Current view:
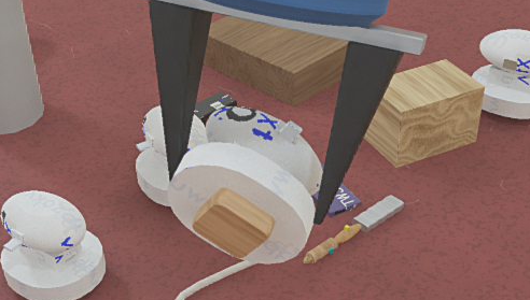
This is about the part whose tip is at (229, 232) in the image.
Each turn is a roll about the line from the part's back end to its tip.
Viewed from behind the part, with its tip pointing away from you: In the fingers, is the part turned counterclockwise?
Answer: yes
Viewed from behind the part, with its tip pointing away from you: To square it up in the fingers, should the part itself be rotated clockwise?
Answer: yes
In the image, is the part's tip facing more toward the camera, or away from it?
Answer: toward
